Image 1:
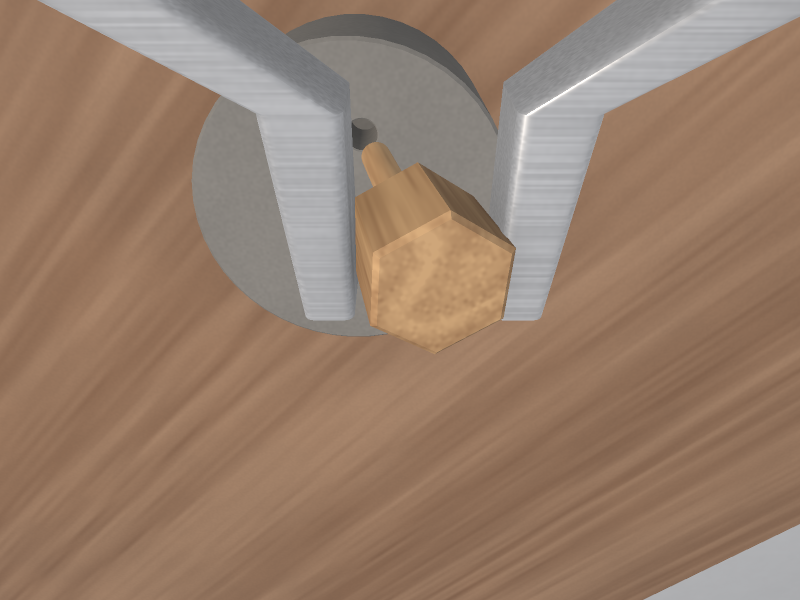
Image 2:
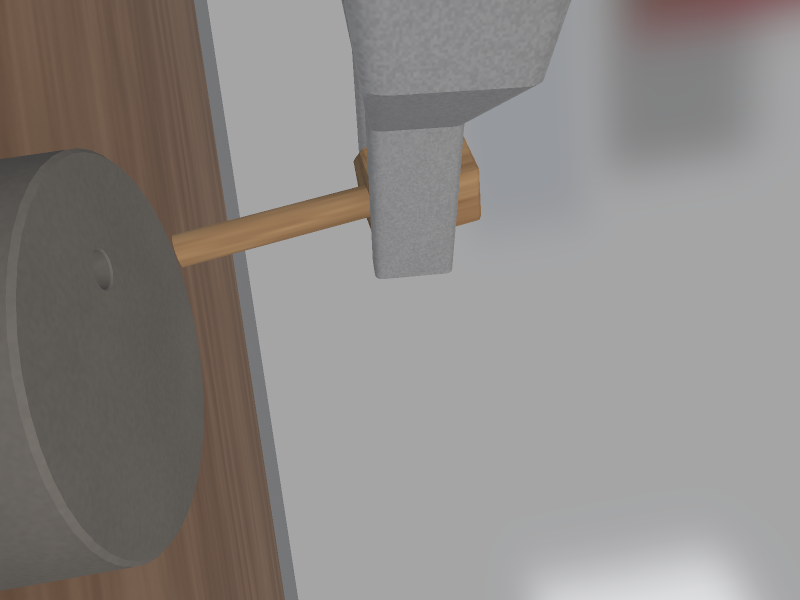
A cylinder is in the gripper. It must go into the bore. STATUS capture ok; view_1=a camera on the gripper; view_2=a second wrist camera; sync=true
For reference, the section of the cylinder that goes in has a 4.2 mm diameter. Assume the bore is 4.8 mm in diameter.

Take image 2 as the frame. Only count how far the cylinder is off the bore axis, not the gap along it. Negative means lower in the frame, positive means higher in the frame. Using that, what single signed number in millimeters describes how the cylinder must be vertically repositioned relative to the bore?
-0.8 mm

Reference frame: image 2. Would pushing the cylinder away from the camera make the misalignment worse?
Yes

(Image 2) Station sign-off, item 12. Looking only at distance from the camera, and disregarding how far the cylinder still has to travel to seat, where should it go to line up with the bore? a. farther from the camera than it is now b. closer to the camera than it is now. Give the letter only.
b

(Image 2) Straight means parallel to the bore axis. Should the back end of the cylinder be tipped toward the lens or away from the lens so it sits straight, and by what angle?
Toward the lens, 8°

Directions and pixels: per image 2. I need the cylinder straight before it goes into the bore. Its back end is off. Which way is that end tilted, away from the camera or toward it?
Away from the camera.

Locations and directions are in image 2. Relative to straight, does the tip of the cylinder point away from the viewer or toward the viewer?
toward

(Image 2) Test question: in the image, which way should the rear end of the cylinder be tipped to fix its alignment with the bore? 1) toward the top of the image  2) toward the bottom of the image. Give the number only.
2

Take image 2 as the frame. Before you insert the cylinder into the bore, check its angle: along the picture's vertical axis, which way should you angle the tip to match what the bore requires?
Up

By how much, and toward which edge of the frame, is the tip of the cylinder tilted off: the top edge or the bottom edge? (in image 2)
6° toward the bottom edge
